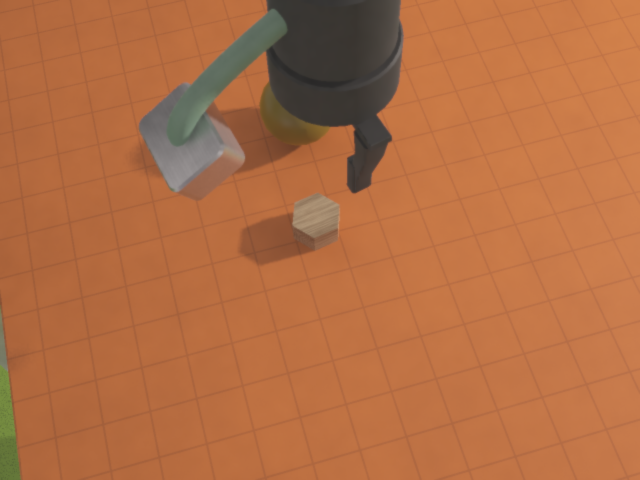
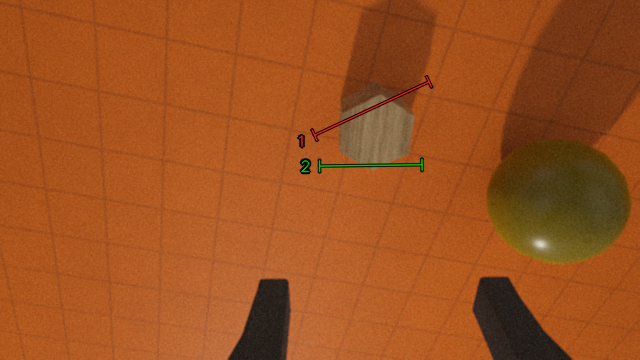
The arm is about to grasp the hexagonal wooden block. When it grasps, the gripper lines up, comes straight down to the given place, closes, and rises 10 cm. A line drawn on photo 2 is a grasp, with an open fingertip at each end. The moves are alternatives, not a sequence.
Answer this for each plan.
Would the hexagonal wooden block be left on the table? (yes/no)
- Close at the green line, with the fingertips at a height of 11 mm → yes
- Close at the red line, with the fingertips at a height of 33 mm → yes
